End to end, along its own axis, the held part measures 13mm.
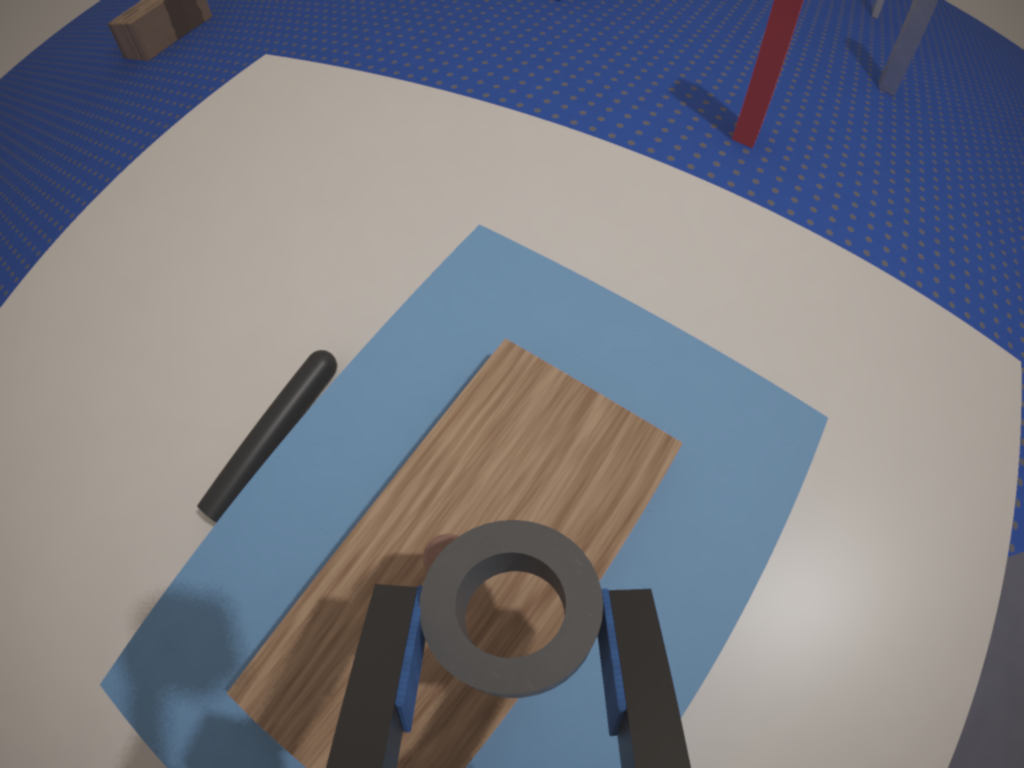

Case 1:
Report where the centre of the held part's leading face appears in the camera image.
[514, 617]

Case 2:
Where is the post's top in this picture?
[446, 557]

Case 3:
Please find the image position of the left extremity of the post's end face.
[427, 556]

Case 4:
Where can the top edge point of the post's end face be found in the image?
[447, 537]

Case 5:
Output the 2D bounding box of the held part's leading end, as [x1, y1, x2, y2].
[433, 542, 596, 697]

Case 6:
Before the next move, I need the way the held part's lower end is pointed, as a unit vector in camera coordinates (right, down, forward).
[0.08, 0.59, 0.80]

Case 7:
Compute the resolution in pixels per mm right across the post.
4.5

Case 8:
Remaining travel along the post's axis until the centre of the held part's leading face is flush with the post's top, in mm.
Hard to tell when looking along the axis: probably 0 to 11 mm. A side view would settle it.

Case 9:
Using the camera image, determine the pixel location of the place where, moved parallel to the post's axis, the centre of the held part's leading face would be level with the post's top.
[514, 618]

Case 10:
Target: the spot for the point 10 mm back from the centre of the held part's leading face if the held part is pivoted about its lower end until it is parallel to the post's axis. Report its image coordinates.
[513, 615]

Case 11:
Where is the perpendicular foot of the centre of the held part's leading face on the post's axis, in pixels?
[444, 554]

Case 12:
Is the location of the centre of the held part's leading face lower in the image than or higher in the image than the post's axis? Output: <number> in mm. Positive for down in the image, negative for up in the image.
13.4

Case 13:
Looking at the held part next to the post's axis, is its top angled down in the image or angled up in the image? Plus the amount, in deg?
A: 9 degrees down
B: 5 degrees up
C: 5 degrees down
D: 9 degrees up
D

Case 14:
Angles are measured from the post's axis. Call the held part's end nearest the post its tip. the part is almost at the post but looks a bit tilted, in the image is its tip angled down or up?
its tip is angled down.

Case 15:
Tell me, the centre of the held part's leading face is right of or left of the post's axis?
Right

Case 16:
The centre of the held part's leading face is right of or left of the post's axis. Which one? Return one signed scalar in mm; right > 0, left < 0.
14.9
